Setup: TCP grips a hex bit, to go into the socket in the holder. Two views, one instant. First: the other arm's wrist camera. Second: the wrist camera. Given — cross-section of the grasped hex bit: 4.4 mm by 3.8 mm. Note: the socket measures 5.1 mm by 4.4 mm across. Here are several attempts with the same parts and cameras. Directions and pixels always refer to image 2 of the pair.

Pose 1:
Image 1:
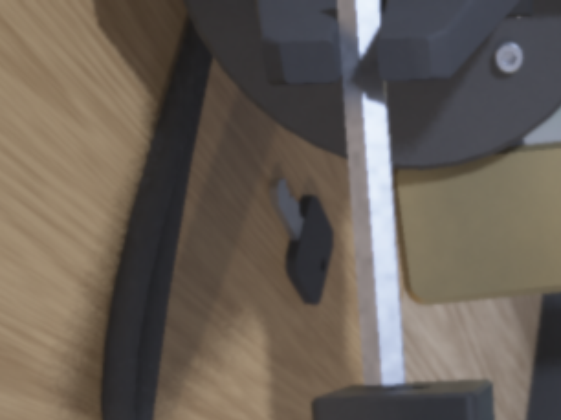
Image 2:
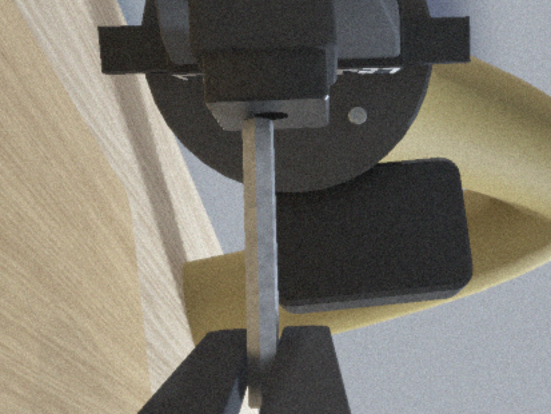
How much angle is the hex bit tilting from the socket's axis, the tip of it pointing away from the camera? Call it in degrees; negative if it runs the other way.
4
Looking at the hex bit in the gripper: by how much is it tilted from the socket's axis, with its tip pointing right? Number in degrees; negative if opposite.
1
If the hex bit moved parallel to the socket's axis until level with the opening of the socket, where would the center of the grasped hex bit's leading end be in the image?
[257, 118]

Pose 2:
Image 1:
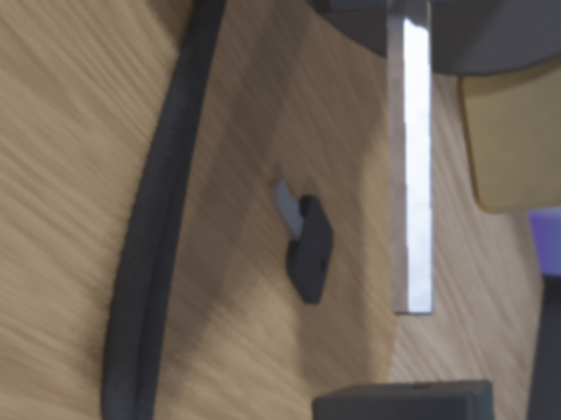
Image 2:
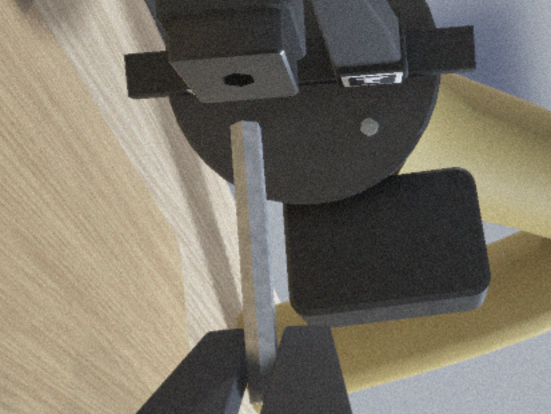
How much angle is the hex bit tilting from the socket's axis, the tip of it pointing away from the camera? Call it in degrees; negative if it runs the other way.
3
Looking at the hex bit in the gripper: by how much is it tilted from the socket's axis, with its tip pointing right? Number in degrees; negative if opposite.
-2
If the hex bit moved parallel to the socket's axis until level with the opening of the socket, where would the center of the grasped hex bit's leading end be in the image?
[243, 77]

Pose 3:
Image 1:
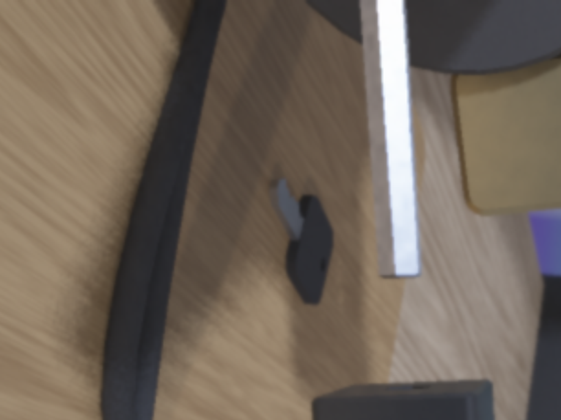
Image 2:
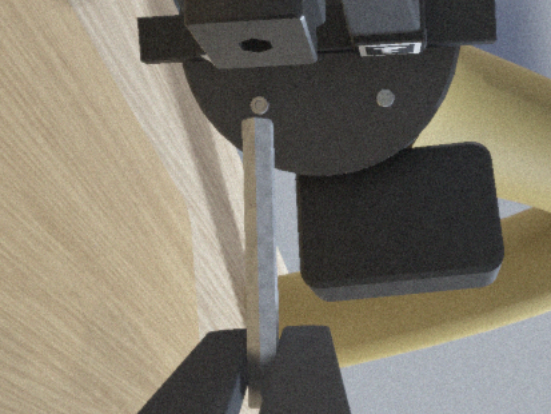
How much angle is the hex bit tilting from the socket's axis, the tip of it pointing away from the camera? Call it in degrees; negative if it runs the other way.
0
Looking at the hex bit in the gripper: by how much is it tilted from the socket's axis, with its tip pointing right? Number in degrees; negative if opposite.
0
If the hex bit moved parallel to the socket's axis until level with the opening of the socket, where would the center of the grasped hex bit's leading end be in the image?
[255, 45]

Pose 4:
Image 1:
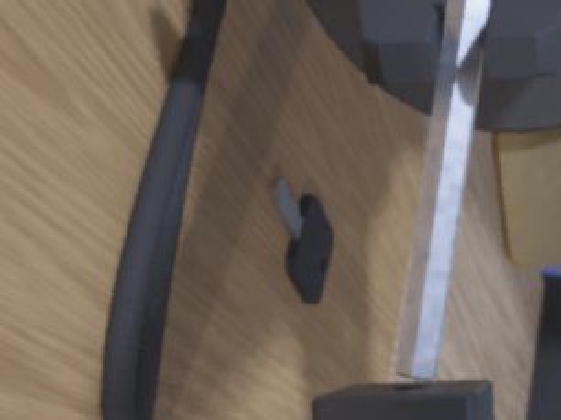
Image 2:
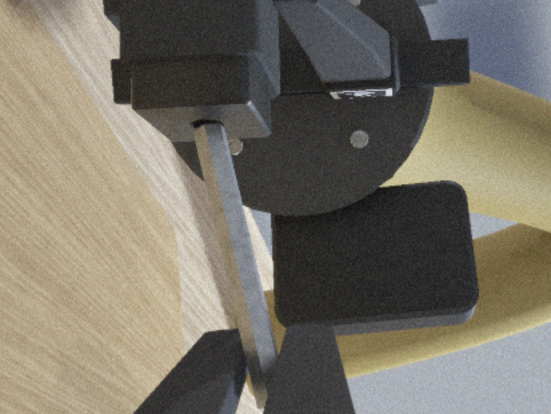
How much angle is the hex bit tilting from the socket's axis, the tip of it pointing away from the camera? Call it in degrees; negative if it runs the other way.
3
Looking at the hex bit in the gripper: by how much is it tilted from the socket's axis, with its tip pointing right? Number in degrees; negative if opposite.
-12
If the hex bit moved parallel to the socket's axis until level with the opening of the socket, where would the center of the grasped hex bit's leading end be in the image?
[208, 121]

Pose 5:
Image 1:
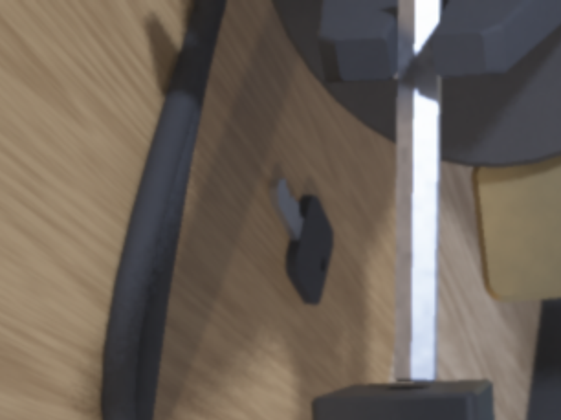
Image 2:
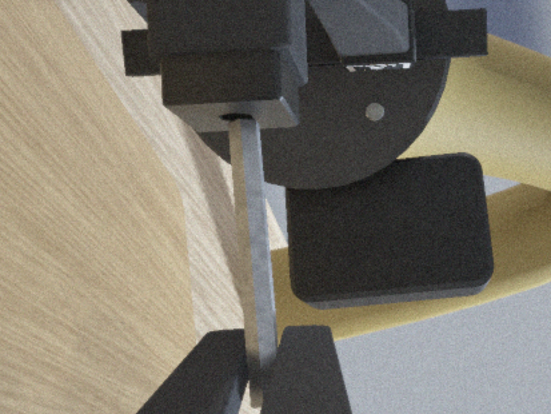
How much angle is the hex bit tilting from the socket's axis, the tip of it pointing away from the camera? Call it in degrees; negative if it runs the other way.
5
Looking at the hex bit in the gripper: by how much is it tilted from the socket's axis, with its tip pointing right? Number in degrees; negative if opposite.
-2
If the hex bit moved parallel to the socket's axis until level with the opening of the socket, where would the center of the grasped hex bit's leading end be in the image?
[243, 117]
